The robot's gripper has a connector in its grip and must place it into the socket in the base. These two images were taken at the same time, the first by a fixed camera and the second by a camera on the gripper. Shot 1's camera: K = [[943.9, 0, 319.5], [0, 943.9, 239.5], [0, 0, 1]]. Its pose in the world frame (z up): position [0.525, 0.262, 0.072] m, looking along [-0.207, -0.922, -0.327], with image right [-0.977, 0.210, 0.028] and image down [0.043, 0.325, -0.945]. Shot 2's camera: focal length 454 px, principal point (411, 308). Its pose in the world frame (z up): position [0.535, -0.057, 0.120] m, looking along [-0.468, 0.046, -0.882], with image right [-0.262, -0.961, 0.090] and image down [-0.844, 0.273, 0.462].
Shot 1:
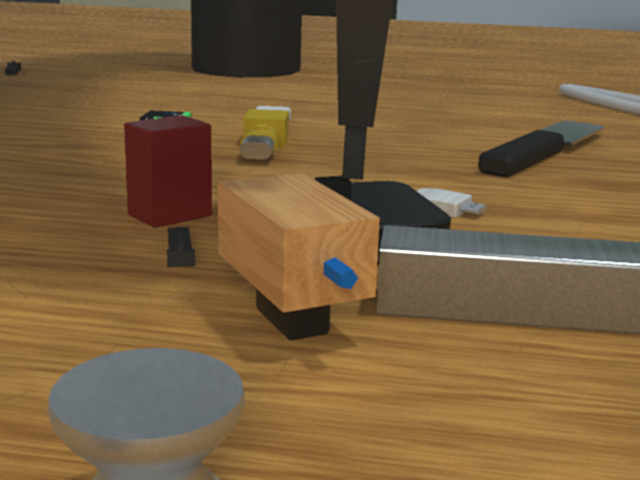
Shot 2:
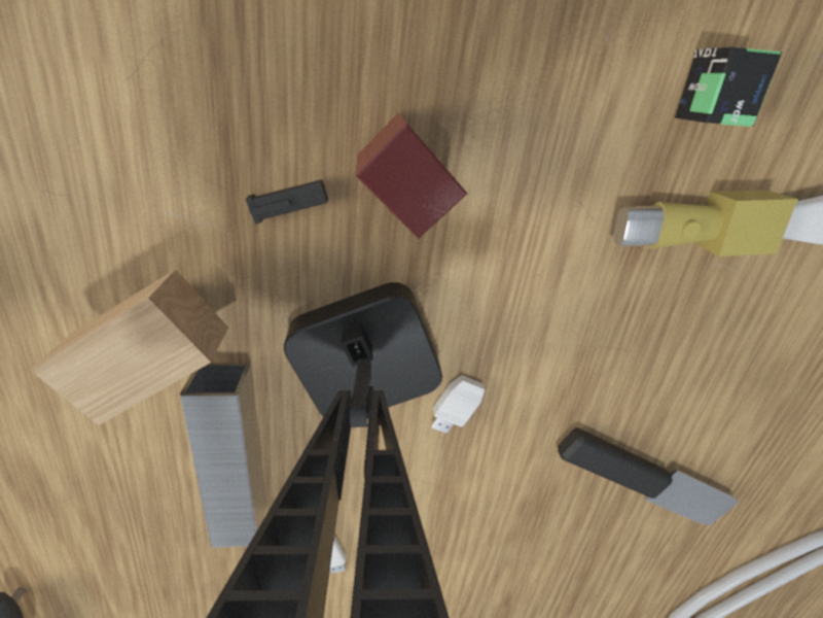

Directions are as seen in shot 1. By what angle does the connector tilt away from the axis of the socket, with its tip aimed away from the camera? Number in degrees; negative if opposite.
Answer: +4

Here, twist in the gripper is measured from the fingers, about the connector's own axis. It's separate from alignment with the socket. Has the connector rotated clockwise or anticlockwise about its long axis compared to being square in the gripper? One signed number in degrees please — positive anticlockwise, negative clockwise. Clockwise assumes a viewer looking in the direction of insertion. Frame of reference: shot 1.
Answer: 0

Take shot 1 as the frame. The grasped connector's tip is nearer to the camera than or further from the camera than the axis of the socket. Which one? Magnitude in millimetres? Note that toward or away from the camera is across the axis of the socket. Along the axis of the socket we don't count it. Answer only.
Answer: further, 2.1 mm

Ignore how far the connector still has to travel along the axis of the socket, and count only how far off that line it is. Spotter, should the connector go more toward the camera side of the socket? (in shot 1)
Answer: Yes

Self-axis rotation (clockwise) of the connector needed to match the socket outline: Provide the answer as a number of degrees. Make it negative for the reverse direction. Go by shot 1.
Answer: -20

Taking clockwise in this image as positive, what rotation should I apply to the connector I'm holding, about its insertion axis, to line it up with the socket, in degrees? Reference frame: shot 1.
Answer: -20°

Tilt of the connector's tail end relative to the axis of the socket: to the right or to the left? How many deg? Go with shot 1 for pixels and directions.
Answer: right, 2°

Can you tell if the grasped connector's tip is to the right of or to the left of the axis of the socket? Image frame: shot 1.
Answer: right

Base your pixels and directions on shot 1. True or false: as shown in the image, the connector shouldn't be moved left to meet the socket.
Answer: False
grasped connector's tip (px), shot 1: (352, 177)
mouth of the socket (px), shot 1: (333, 179)
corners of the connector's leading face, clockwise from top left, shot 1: (342, 174), (363, 175), (363, 180), (341, 178)
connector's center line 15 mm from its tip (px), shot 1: (355, 133)
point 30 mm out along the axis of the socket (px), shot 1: (336, 87)
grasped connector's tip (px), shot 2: (364, 367)
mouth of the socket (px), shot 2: (357, 351)
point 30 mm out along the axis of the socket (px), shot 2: (355, 410)
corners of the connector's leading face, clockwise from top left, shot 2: (357, 359), (370, 359), (371, 375), (358, 375)
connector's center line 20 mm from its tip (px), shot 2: (359, 406)
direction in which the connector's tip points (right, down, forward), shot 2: [-0.01, -0.49, 0.87]
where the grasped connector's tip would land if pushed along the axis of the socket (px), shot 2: (364, 366)
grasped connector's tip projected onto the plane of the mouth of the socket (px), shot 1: (352, 178)
